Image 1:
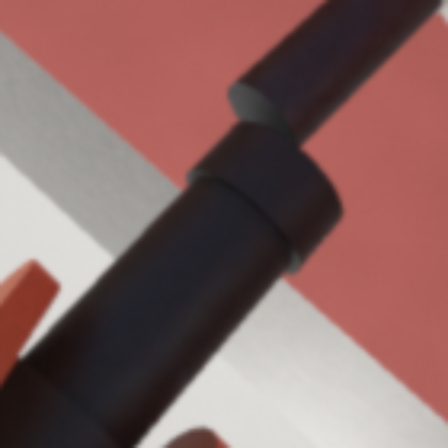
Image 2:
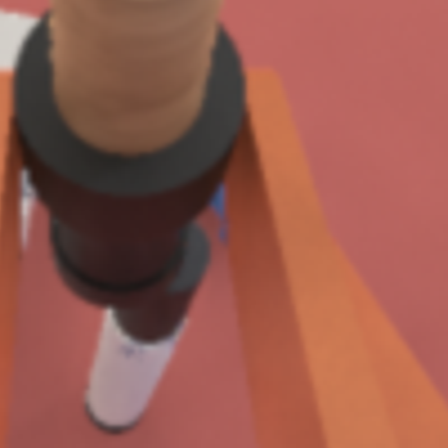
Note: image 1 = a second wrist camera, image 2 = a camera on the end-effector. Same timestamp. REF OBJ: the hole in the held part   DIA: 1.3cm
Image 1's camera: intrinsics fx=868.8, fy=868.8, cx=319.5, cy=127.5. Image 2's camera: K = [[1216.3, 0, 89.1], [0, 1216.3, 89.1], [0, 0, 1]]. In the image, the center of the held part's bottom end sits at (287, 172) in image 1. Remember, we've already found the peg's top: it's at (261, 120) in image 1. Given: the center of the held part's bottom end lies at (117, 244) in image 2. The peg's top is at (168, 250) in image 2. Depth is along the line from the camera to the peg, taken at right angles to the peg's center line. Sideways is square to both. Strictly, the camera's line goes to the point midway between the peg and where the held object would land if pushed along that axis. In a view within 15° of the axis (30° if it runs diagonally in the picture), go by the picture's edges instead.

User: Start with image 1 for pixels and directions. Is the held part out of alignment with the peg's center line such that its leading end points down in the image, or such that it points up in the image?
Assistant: Up

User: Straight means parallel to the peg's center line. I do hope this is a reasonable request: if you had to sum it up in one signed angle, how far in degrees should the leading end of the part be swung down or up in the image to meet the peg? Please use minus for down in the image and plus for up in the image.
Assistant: -3°
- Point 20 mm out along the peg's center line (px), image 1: (149, 226)
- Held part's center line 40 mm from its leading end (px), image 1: (60, 422)
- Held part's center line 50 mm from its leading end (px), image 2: (128, 98)
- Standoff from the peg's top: 2 mm
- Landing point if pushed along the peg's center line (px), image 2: (116, 249)
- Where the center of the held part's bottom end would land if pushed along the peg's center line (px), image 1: (297, 162)

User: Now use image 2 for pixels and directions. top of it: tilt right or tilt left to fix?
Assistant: right

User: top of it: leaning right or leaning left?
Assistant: left
